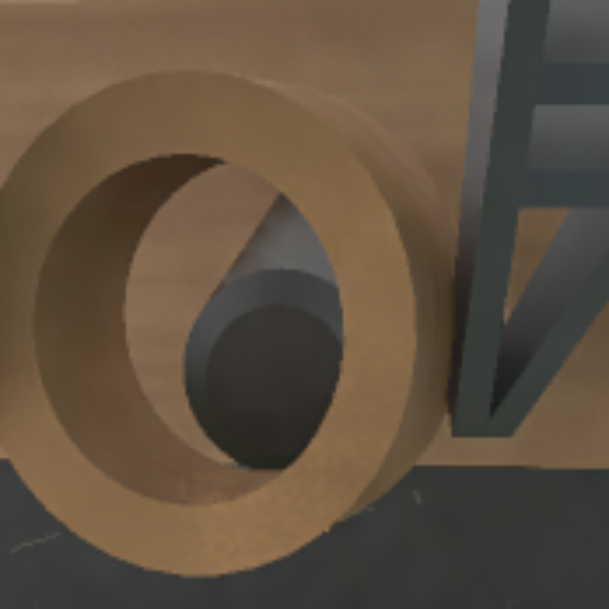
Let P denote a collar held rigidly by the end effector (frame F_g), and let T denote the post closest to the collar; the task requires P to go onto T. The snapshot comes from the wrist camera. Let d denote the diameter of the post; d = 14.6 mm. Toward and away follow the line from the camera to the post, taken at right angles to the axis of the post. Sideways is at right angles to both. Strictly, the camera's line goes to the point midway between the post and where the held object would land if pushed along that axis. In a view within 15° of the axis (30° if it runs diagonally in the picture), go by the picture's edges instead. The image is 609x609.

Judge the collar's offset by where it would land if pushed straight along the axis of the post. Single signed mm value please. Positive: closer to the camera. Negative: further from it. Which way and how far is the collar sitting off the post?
5
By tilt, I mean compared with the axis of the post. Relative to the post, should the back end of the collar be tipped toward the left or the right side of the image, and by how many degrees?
Toward the right side, 13 degrees
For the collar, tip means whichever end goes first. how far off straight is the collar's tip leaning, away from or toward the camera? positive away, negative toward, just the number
+3°
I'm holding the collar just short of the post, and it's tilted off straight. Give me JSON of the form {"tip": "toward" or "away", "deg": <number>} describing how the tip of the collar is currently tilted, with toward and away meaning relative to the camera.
{"tip": "away", "deg": 3}
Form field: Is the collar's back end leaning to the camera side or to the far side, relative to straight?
The back end leans 3° to the camera side.
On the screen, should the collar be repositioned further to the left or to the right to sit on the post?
It should be repositioned further to the right.
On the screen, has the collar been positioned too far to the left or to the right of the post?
It has been positioned too far to the left.
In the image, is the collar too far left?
Yes
